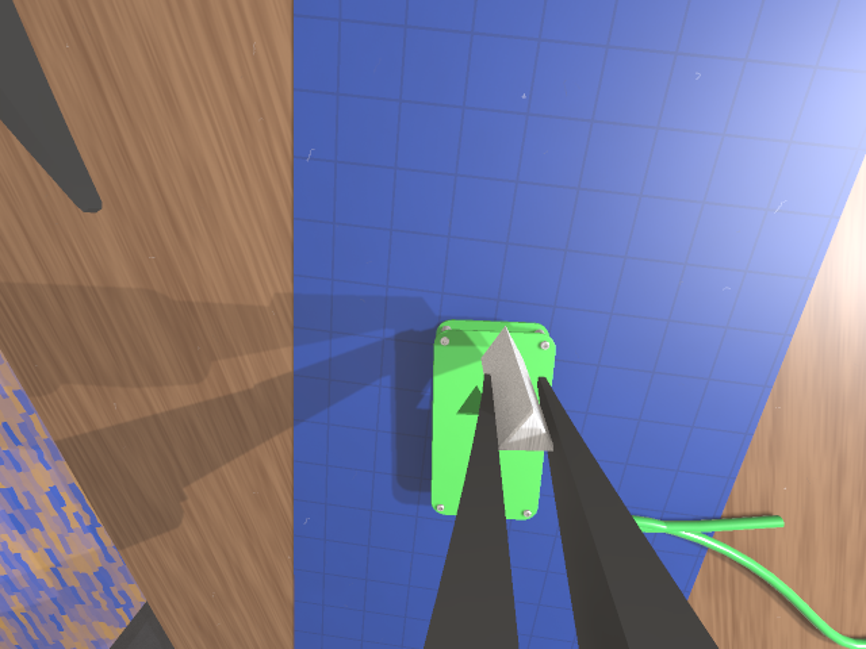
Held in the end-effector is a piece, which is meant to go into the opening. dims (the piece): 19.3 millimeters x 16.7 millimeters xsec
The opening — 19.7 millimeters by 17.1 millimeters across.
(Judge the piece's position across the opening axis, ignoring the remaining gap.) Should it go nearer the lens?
No
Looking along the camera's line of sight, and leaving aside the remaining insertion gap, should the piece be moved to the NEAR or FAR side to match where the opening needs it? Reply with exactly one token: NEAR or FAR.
FAR
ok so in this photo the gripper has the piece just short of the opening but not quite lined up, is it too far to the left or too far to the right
too far to the right
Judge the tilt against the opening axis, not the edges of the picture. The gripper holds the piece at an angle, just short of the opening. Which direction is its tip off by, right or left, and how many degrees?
Left, 2 degrees
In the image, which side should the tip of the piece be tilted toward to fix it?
Right
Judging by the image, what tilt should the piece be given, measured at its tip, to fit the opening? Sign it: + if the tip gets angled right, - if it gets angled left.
2°
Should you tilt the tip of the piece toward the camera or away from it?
away
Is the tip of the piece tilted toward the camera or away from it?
toward
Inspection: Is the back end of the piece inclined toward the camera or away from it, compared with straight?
The back end is inclined 7° away from the camera.
